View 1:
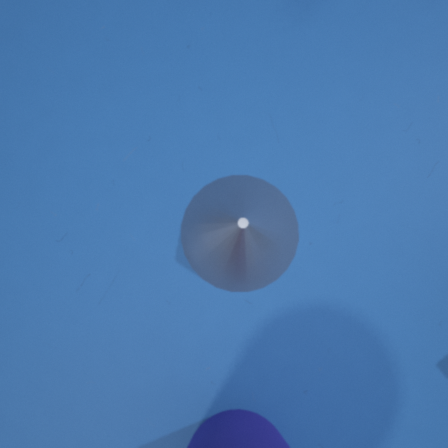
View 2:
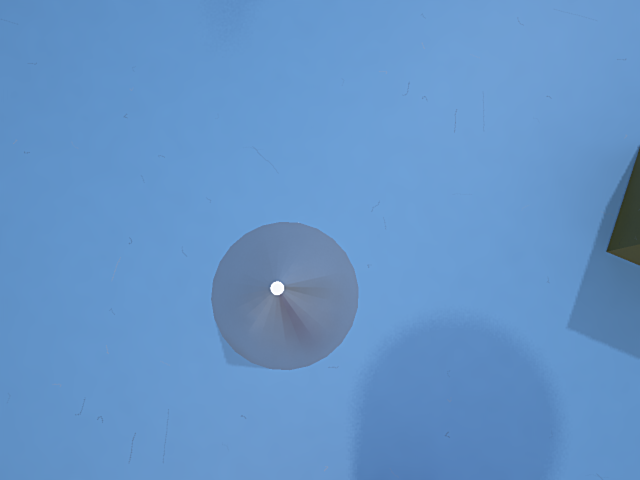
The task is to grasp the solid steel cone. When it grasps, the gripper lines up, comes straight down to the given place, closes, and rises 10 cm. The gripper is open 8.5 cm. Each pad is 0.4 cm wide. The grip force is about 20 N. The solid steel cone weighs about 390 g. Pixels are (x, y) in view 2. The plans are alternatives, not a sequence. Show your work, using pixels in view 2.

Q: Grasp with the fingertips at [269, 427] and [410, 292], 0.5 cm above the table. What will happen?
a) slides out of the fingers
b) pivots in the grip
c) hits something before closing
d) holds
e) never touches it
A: Way in: clear.
Between the pads: nothing. They close 0.6 cm to the side of it.
Answer: e

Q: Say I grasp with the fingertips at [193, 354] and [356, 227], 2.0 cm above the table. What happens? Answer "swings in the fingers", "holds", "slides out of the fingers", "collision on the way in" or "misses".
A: Way in: clear.
The fingers overlap it by 1.8 cm from their tips.
They meet a corner or a slope.
That's too steep for friction to hold.
Answer: slides out of the fingers
